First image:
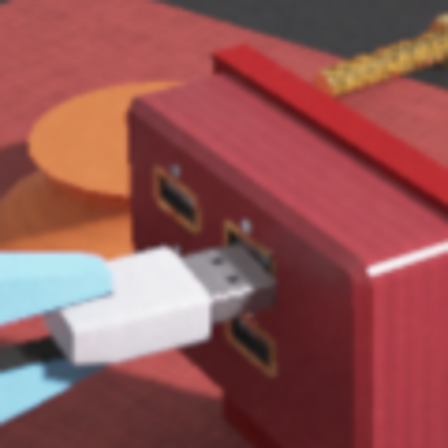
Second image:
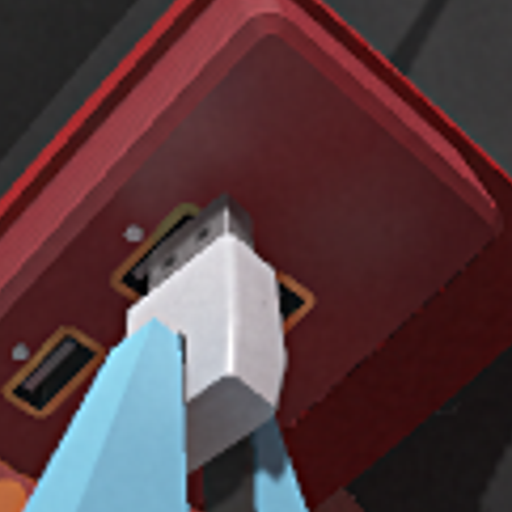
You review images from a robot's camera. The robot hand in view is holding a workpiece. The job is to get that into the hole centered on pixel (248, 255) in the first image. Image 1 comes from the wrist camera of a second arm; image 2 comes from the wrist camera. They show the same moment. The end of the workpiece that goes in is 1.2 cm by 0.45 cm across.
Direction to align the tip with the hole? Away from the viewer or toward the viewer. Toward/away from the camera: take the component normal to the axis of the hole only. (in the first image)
Away
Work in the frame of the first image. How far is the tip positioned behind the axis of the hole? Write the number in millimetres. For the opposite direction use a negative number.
-4.5
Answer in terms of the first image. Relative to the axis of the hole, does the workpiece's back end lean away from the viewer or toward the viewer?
Away
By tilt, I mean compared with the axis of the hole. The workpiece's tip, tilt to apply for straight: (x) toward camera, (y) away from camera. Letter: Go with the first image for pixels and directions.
y
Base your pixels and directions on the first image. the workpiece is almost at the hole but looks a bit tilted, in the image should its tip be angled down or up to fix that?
its tip should be angled up.
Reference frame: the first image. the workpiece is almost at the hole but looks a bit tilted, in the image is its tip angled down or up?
its tip is angled down.
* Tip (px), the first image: (258, 274)
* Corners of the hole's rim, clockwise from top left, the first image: (227, 225), (269, 258), (270, 286), (228, 253)
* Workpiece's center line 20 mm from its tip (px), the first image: (139, 304)
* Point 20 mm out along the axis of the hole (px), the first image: (135, 291)
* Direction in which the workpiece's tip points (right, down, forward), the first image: [0.91, -0.16, 0.37]
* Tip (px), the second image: (200, 233)
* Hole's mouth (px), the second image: (167, 257)
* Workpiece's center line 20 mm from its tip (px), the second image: (201, 338)
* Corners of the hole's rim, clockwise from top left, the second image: (186, 210), (217, 234), (149, 302), (119, 280)
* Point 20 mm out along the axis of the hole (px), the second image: (175, 356)
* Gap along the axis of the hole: 1.6 mm
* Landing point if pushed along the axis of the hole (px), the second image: (199, 227)
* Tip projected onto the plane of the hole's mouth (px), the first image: (267, 271)
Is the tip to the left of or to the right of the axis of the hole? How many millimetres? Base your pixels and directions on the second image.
4.1 mm right
